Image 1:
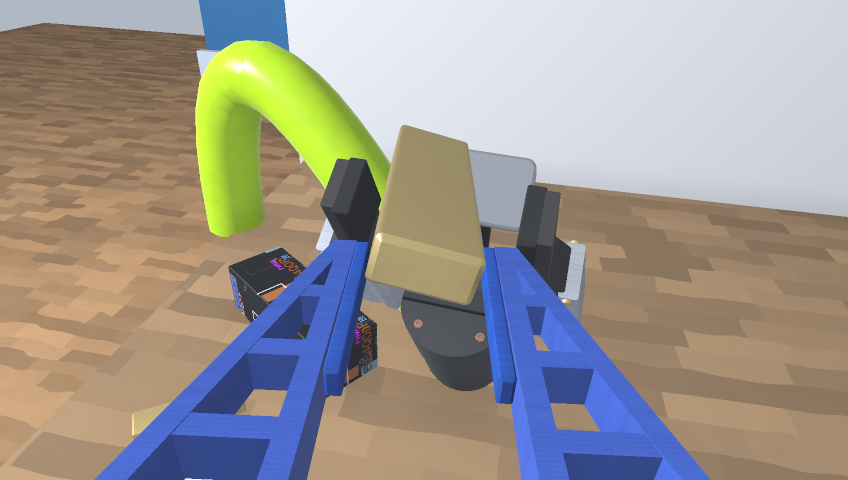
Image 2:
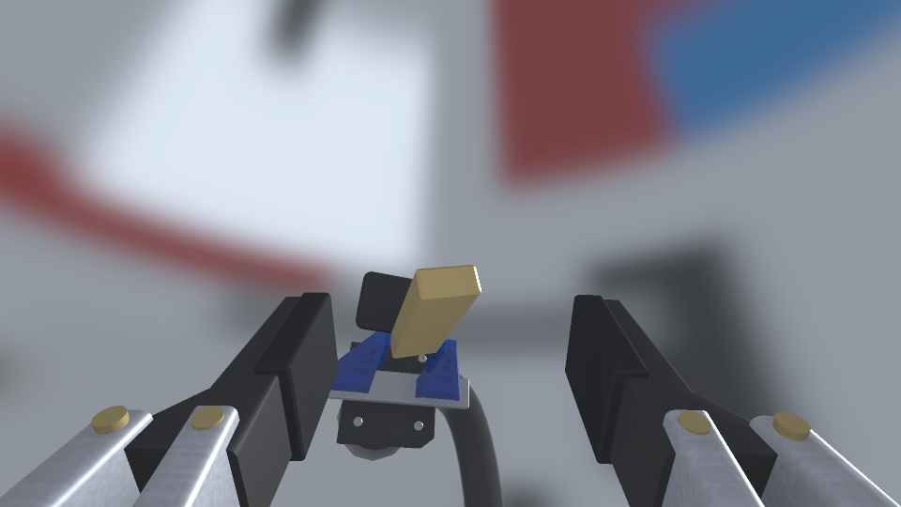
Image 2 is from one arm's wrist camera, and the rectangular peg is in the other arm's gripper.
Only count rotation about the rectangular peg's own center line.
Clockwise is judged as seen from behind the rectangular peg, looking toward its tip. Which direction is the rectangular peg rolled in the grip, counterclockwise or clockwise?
clockwise

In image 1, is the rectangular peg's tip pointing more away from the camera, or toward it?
away

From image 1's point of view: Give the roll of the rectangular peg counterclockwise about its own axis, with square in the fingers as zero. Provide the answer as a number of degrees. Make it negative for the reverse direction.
-13.7

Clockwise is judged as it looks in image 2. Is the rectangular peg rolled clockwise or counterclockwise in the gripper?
counterclockwise
